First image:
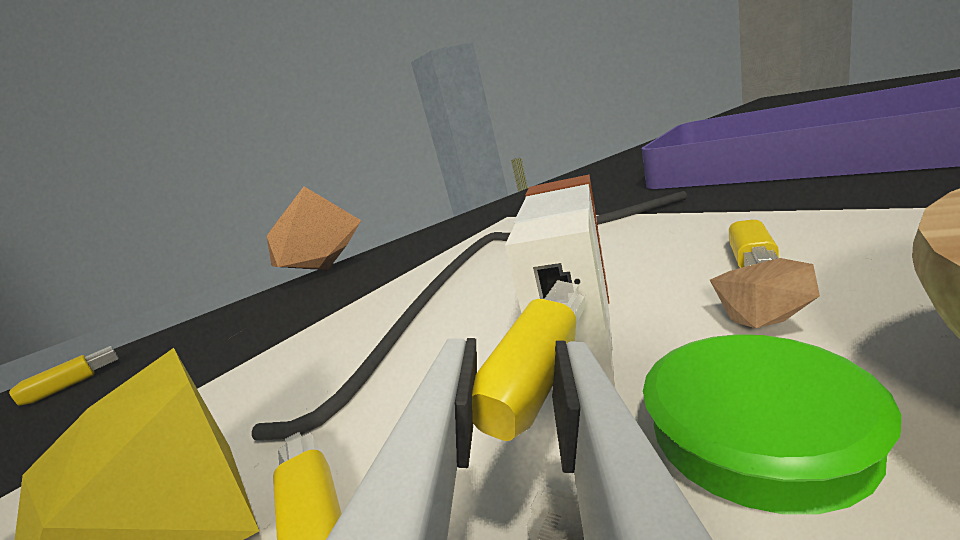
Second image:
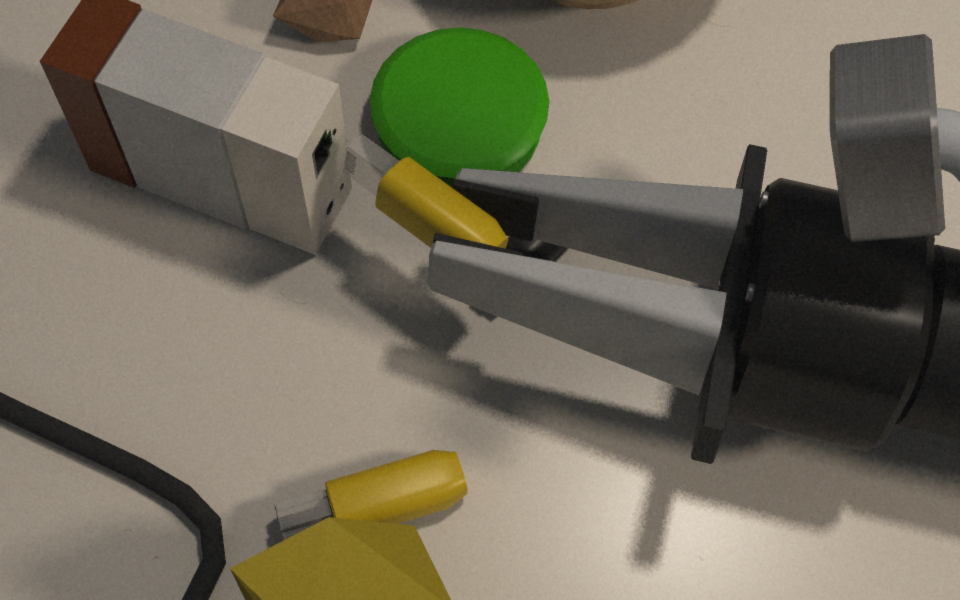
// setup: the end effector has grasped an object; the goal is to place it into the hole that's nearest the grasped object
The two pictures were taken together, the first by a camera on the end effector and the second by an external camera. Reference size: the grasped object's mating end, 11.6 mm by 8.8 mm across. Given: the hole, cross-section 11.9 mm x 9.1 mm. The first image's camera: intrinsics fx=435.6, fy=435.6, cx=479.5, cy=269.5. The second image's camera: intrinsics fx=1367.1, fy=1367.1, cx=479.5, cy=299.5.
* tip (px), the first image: (567, 298)
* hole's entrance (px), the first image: (551, 284)
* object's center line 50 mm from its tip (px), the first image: (498, 408)
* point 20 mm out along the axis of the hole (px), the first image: (546, 314)
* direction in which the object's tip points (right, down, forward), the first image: [0.46, -0.43, 0.77]
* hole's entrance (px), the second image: (321, 154)
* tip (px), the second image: (352, 152)
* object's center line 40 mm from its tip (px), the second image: (459, 230)
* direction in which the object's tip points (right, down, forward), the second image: [-0.78, -0.58, 0.24]
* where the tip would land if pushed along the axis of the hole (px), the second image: (329, 144)
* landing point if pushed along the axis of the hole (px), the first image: (568, 288)

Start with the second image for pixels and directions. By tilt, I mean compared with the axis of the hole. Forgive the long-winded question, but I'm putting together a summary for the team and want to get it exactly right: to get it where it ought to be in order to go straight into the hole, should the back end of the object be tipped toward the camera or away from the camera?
Away

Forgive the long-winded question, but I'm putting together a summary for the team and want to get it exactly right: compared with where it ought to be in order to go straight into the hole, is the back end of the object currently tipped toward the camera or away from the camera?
Toward

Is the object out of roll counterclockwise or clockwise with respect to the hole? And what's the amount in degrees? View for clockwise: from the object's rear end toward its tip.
clockwise, 14°

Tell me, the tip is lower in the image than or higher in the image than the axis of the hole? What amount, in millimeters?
higher, 3.7 mm

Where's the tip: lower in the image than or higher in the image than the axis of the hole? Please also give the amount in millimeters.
higher, 3.7 mm

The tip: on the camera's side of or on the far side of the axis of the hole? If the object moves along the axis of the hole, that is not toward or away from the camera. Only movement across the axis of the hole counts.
far side

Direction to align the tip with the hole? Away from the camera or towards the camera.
towards

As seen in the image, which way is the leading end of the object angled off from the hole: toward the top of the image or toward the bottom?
top

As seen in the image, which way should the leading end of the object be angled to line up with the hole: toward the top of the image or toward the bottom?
bottom

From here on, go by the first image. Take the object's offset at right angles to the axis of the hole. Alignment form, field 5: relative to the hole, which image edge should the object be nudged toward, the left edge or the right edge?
Left edge
